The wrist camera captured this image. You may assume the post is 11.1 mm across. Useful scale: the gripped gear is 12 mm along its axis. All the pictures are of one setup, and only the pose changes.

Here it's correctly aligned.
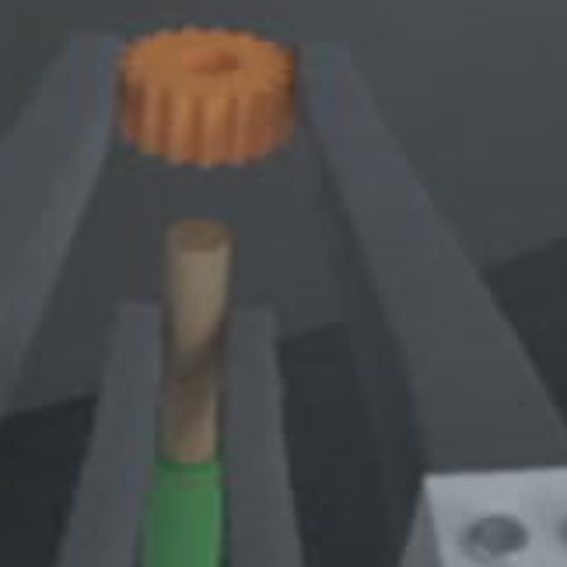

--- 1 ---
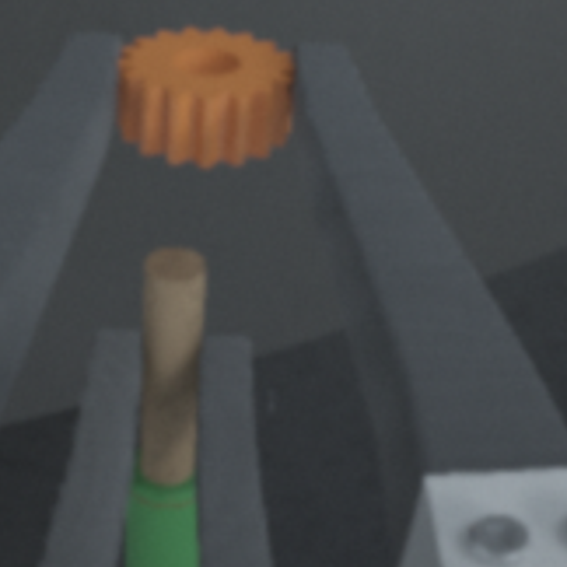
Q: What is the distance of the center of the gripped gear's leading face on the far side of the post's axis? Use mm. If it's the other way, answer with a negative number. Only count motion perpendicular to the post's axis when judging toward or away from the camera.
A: 0.0
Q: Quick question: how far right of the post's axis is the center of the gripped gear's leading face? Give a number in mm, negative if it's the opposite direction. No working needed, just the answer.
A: +3.9
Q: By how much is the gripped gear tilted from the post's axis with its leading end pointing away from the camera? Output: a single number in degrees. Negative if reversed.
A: 0
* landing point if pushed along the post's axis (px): x=196, y=265

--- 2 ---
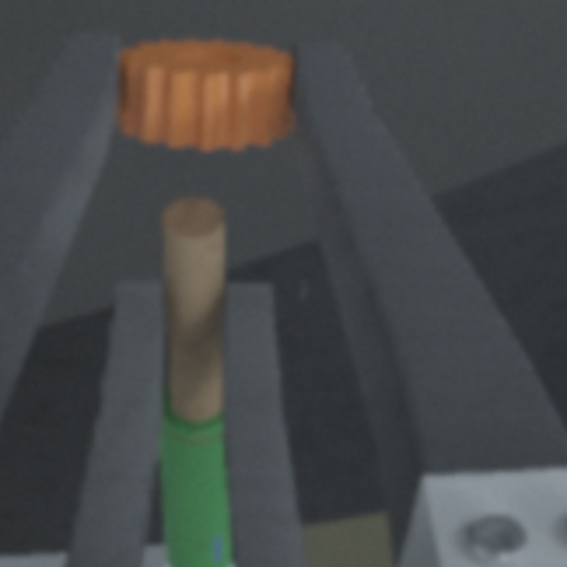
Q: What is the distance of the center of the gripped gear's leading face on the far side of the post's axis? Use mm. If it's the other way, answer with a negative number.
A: -1.3
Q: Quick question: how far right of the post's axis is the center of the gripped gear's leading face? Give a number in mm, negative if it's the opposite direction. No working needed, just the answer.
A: +2.2
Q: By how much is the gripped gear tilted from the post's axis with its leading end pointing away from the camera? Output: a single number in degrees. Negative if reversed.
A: -21
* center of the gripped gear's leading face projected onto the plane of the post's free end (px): x=205, y=221

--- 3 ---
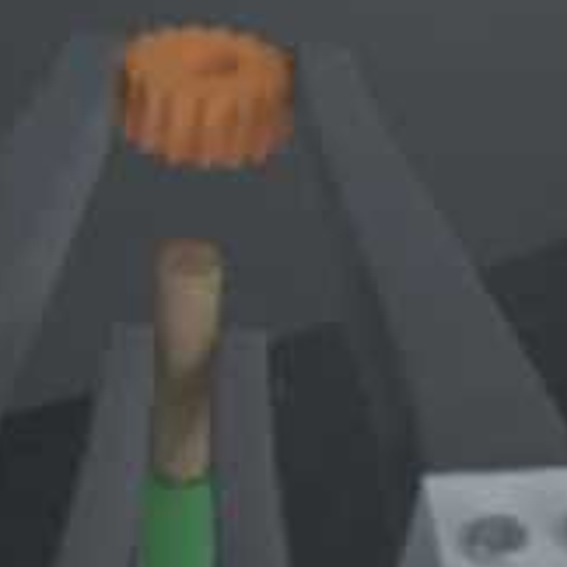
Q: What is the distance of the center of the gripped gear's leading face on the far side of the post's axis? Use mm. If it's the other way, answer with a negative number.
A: +2.4
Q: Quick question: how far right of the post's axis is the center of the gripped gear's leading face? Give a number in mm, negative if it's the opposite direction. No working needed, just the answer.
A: +0.8
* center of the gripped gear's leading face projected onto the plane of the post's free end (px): x=195, y=251

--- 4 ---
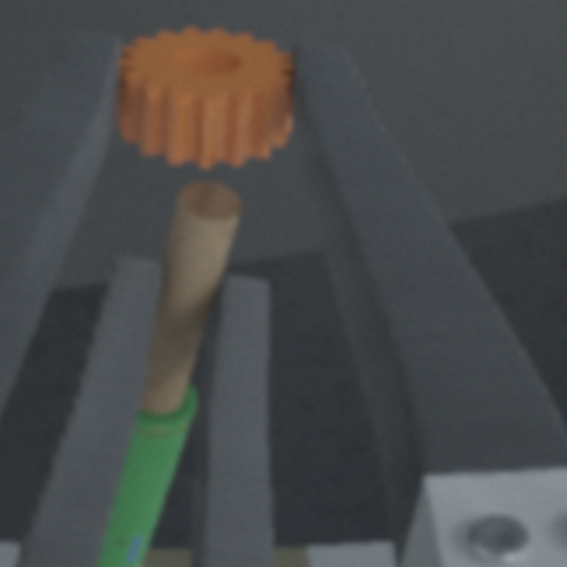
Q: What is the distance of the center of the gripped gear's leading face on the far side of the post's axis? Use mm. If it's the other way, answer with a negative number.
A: +0.6
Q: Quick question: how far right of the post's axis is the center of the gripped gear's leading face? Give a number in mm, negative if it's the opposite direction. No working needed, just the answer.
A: -4.5
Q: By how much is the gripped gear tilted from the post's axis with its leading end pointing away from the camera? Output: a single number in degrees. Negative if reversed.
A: -6
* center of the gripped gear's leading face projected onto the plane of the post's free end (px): x=186, y=192

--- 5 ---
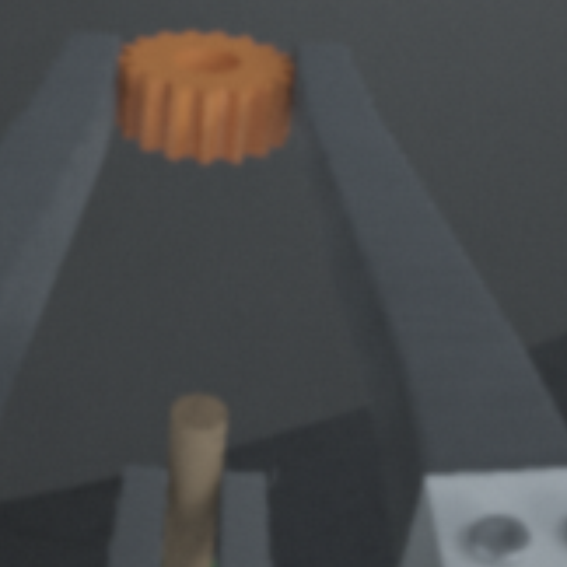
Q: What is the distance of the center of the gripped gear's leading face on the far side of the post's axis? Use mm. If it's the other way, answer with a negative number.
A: -0.4
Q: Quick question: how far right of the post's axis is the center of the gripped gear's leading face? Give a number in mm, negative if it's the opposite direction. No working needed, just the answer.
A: -3.0
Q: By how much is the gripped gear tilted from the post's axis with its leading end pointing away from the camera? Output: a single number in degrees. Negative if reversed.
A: -2
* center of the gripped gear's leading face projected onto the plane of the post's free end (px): x=183, y=412

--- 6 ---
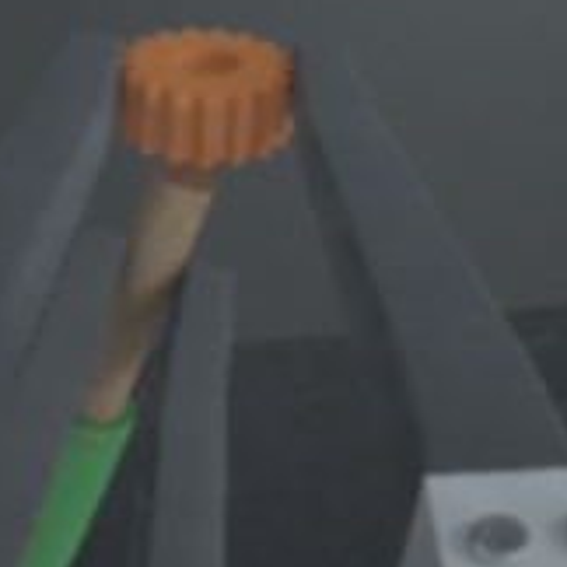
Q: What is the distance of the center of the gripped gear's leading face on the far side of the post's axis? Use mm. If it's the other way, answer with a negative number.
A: +2.1
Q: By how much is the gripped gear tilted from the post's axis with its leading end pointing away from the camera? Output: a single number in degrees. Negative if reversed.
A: +6
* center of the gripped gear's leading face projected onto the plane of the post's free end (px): x=186, y=169
